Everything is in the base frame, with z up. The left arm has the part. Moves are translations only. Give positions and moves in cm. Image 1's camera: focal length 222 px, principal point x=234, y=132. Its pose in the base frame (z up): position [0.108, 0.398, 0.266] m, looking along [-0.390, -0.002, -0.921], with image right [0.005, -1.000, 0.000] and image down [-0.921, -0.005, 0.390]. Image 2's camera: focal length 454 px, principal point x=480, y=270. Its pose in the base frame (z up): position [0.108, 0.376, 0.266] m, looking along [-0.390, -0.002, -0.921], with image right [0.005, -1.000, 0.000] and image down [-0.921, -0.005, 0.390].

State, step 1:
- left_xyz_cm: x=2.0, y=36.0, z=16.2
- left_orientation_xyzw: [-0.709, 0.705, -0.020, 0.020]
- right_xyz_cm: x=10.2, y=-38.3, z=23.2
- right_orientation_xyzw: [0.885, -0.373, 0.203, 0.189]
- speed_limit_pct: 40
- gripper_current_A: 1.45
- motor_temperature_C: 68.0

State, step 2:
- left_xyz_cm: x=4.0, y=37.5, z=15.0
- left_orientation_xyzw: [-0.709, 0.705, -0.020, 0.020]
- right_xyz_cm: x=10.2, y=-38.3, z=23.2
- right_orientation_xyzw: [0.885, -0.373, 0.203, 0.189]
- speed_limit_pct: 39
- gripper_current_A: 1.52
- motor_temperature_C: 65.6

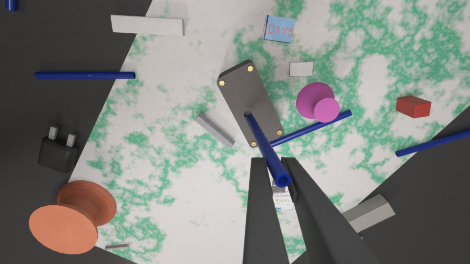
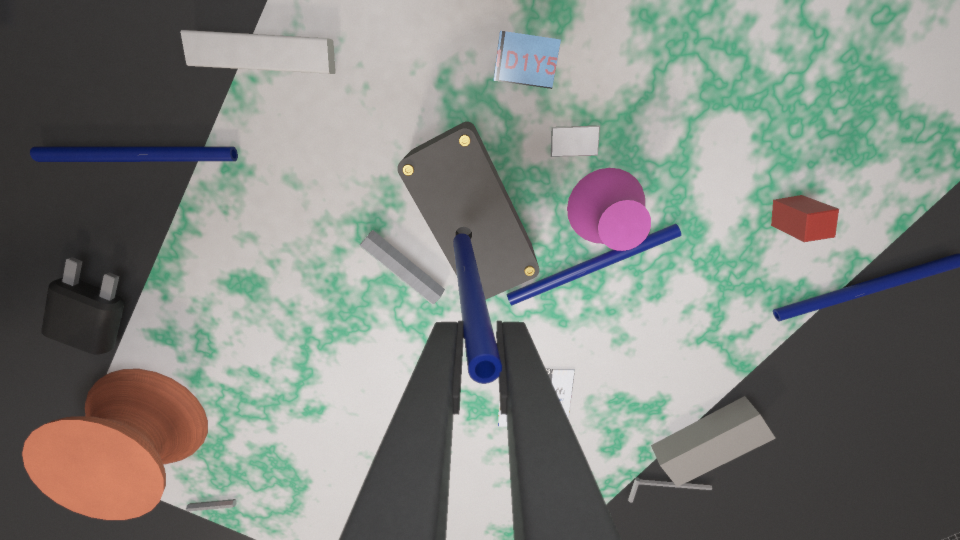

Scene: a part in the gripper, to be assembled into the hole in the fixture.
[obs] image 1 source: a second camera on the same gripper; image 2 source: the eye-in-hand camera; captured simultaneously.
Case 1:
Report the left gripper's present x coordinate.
4.0
